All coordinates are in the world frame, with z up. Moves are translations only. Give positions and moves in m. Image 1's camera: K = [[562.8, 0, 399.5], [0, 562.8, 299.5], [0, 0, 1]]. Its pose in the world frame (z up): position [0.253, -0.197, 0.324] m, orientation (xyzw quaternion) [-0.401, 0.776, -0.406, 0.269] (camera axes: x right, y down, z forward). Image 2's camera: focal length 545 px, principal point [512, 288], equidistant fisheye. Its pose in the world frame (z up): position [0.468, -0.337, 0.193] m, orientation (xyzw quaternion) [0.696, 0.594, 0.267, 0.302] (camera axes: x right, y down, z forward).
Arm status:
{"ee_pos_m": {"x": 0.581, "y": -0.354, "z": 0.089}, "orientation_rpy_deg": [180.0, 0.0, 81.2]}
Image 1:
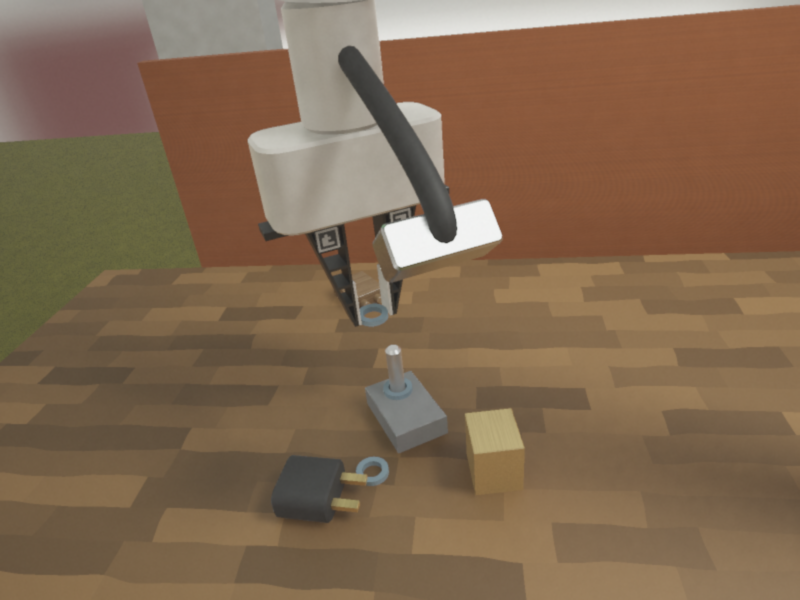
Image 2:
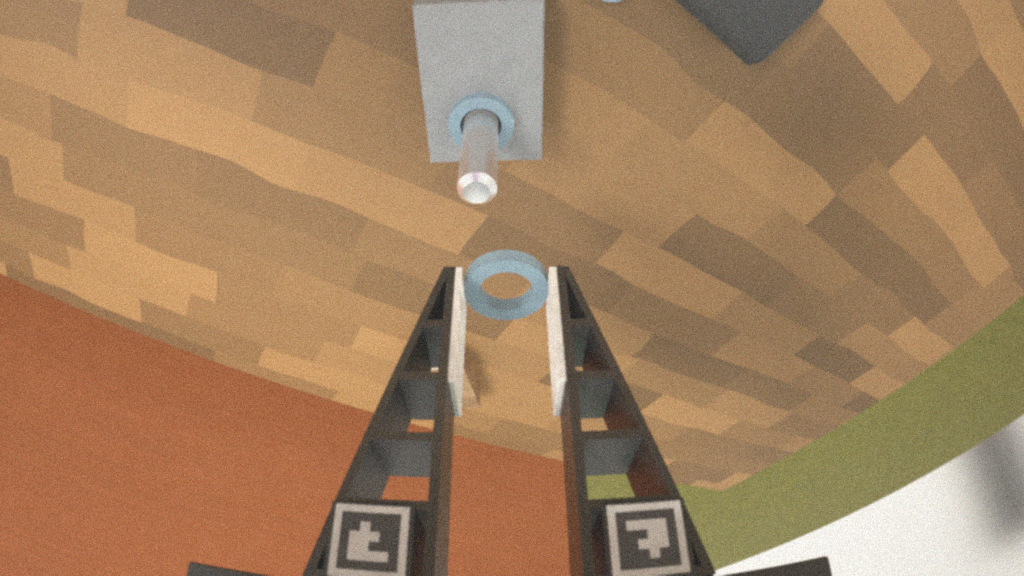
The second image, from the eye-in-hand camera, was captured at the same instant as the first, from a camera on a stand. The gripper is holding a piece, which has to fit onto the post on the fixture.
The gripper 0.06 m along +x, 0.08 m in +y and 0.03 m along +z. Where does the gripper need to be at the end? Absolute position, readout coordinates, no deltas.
{"x": 0.641, "y": -0.274, "z": 0.119}
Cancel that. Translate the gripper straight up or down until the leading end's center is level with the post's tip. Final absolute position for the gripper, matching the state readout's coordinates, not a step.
{"x": 0.581, "y": -0.354, "z": 0.064}
